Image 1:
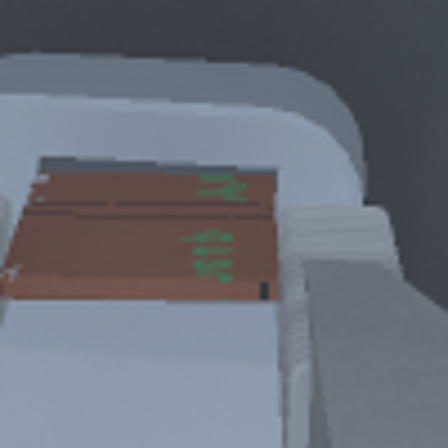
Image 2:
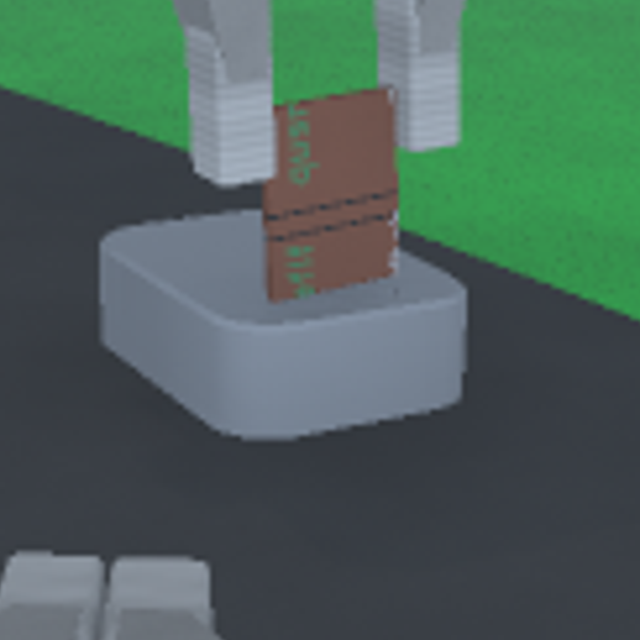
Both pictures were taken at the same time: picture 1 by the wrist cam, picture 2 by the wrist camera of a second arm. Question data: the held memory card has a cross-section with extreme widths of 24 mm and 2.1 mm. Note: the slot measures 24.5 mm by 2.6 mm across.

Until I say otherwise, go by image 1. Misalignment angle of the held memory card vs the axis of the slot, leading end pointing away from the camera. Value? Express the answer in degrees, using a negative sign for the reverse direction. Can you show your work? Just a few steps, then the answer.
If it were straight, the held memory card would be seen about 18° from end-on
It's seen about 17° from end-on
Its back end leans 18 - 17 = 1° nearer to the camera, so its leading end points further from the camera
Final answer: 1
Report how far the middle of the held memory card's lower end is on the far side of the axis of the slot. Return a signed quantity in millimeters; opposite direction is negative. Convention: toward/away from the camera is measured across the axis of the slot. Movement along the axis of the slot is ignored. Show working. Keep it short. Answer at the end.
Image 1: leading end at [154, 182], slot at [158, 174]
Image 2: leading end at [333, 287], slot at [333, 301]
Let g be the gap along the axis, d the offset away from image 1's camera, and s the offset to the right in image 1
s ≈ -0.1 mm
In image 1 it looks 0.9 mm out along the axis: 0.3 g + 0.95 d = 0.9
In image 2 it looks 2.4 mm out along the axis: 0.95 g + 0.31 d - 0.07 s = 2.4
Solving: g = 2.5 mm, d = 0.2 mm
Final answer: 0.2
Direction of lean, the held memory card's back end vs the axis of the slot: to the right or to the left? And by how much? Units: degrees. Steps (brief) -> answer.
Leading end at [154, 182]
30 mm back along its center line: [140, 282]
If it were straight, that would be at [119, 283]
The difference has a component of 19.6 px to the right
At about 11.57 px/mm, that's 19.6 / 11.57 = 1.7 mm
Its back end leans asin(1.7 / 30) = 3° that way, so its leading end points to the left
Final answer: right, 3°
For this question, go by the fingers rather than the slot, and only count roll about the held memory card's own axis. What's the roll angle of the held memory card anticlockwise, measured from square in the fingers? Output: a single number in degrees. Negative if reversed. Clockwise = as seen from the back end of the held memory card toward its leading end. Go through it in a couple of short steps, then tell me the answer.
Across its leading end, its midline runs from [35, 181] to [273, 184]
Square in the fingers, that would run from [35, 178] to [273, 187]
So it's rolled about 1° anticlockwise
Final answer: 1
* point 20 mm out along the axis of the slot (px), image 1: [136, 236]
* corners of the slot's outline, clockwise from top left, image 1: [39, 155], [278, 169], [277, 193], [38, 180]
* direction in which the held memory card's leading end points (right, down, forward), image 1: [-0.01, -0.29, 0.96]
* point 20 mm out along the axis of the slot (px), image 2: [336, 183]
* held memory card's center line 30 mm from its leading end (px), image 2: [328, 109]
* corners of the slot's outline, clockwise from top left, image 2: [263, 309], [392, 289], [400, 294], [270, 314]
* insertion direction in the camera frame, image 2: [0.00, 0.90, 0.44]
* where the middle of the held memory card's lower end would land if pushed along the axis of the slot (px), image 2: [333, 301]
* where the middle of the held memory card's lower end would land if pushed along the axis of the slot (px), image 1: [157, 175]
